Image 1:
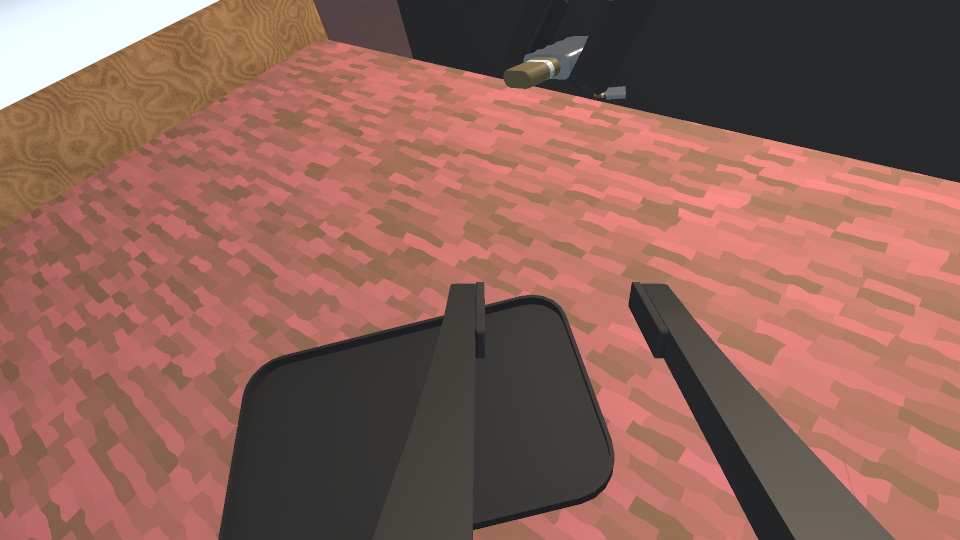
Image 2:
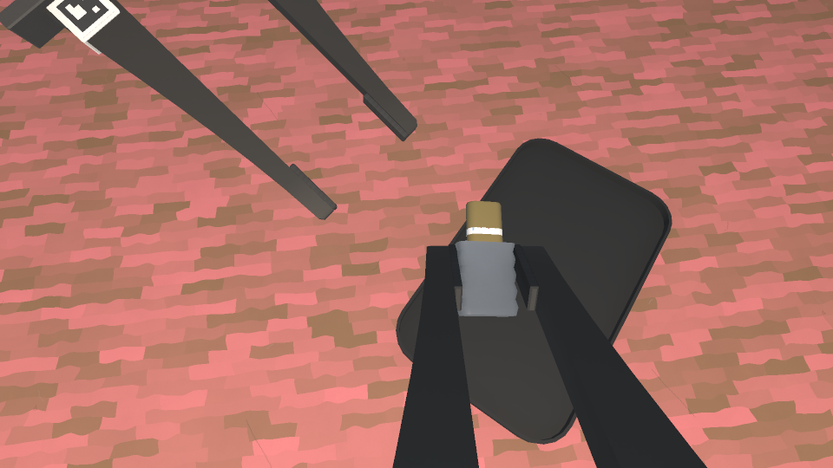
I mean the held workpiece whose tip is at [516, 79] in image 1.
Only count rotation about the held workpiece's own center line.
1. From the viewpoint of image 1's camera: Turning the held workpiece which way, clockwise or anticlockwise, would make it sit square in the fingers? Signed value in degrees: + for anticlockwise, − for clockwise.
-11
